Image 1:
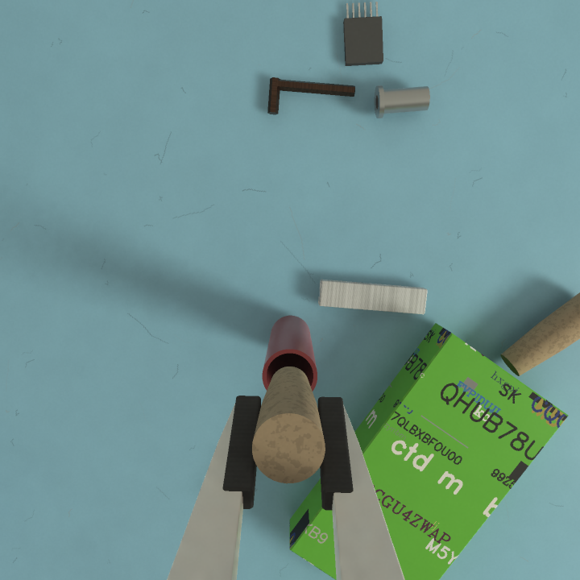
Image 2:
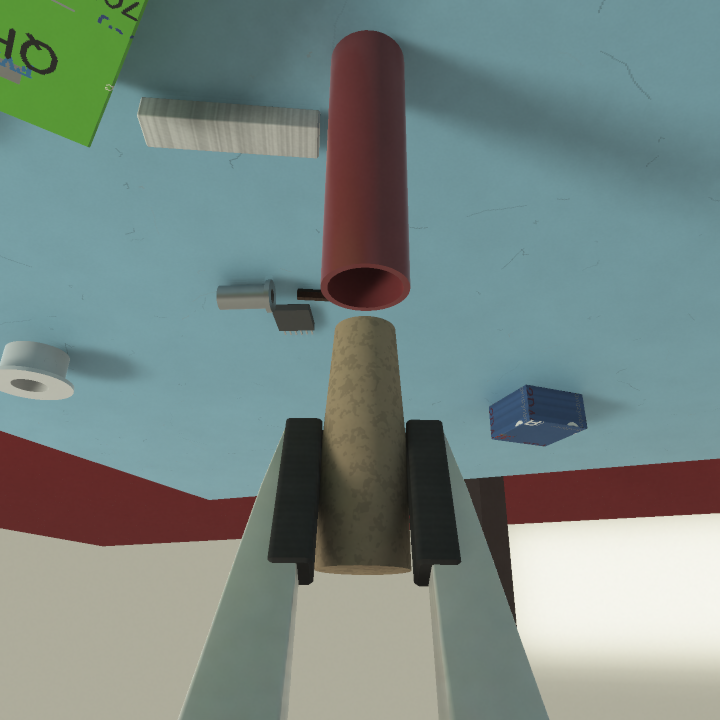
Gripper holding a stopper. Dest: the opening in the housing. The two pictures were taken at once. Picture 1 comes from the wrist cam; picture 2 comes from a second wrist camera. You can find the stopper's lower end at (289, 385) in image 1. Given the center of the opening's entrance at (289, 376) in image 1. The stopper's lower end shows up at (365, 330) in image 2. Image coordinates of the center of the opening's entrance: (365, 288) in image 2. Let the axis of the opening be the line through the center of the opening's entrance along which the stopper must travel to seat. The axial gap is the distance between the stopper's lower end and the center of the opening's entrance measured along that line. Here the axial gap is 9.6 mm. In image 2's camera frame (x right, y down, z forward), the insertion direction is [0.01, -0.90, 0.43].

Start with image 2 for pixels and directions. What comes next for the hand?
It's lined up and straight, so slide it straight in.
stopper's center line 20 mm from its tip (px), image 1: (289, 408)
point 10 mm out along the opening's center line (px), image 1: (289, 385)
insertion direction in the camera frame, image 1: [0.00, -0.11, 0.99]
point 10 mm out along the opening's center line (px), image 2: (364, 332)
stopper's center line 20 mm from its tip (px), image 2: (364, 427)
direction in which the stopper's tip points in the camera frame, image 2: [0.01, -0.90, 0.43]
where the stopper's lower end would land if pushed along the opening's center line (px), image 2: (365, 288)
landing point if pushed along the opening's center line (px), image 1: (289, 376)

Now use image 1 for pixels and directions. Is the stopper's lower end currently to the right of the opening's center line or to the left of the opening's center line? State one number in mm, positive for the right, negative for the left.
0.0
